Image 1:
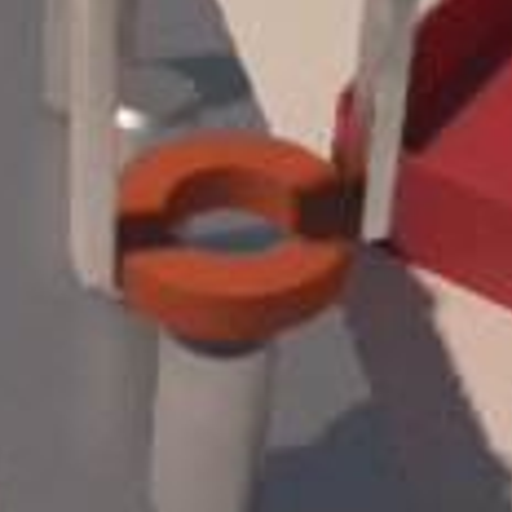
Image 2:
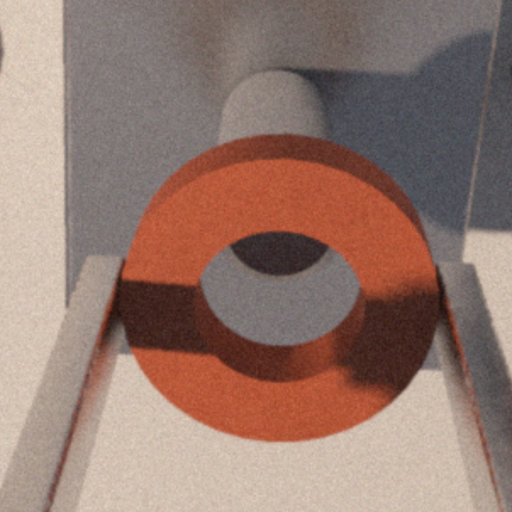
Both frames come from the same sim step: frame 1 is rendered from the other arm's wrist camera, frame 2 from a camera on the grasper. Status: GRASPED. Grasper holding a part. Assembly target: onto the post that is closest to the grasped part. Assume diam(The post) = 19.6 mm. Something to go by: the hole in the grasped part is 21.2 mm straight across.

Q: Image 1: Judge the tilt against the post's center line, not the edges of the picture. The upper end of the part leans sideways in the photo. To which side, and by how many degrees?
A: Left, 2.2°
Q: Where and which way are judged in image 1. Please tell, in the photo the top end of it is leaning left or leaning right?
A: left
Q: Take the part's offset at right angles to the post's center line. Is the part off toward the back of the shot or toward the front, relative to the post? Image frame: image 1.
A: Toward the front
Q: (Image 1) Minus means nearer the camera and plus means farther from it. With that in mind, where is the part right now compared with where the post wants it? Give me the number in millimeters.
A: -1.0 mm
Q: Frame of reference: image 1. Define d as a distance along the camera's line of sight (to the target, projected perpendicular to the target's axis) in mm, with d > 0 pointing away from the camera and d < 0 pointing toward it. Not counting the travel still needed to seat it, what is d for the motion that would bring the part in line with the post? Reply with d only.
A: 1.0
